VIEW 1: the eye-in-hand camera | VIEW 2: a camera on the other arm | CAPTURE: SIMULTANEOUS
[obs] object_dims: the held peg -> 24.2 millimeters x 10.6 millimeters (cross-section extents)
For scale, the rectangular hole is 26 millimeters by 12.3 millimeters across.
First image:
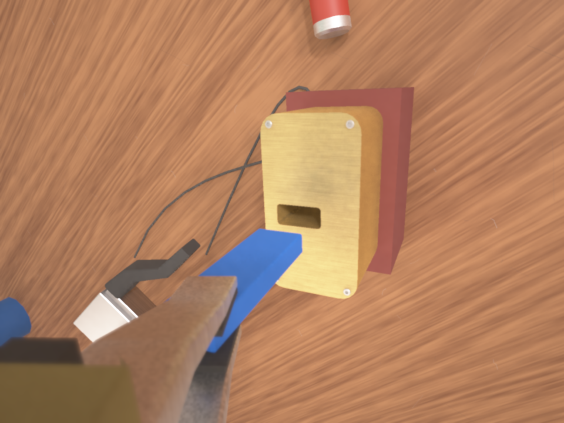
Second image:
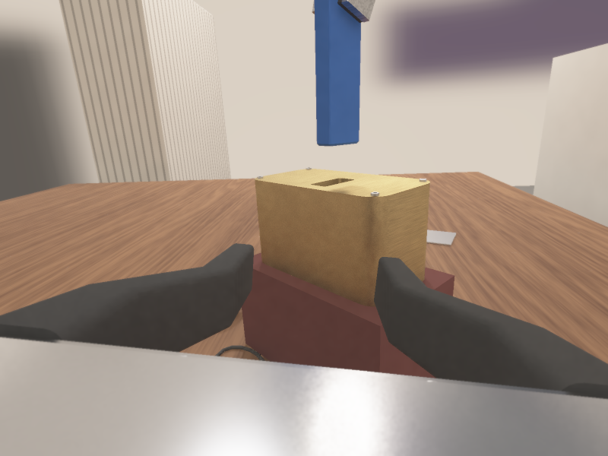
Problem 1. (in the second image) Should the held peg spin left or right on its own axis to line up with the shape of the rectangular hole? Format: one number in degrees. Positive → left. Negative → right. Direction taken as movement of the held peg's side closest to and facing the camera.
0

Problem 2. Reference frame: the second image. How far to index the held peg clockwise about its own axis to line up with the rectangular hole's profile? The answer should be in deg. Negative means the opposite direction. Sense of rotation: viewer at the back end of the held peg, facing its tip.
0

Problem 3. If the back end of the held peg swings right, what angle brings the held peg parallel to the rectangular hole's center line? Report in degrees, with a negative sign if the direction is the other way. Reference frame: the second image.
-1

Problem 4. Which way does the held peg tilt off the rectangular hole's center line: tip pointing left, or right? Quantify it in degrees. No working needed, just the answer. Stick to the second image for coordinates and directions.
1° left

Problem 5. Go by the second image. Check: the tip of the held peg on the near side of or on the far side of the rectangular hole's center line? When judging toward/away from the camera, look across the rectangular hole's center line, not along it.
near side

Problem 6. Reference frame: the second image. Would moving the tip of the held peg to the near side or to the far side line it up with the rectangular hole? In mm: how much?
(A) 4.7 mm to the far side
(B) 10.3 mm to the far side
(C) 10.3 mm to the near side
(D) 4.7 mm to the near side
A

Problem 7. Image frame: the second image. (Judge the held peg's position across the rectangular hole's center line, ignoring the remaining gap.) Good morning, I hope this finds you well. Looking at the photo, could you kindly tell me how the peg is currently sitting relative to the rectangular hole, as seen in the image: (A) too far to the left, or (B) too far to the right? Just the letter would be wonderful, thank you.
B
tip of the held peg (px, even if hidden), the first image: [280, 239]
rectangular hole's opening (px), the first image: [298, 216]
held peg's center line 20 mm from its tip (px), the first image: [263, 256]
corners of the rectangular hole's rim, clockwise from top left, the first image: [276, 203], [320, 207], [320, 229], [277, 224]
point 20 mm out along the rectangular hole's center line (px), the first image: [283, 228]
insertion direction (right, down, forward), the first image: [0.42, -0.30, 0.86]
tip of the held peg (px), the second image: [338, 144]
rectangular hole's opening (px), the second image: [333, 182]
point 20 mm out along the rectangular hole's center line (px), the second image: [332, 146]
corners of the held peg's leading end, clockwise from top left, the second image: [318, 145], [345, 143], [356, 143], [330, 146]
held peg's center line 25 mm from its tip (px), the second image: [338, 95]
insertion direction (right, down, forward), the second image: [0.05, 0.95, 0.30]
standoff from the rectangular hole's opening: 21.3 mm
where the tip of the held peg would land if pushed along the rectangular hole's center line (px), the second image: [339, 183]
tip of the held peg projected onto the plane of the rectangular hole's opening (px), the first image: [296, 225]

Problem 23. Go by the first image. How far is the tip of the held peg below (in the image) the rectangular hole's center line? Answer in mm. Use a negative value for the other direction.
5.8

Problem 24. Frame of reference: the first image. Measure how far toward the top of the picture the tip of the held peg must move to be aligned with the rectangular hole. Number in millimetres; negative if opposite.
5.8
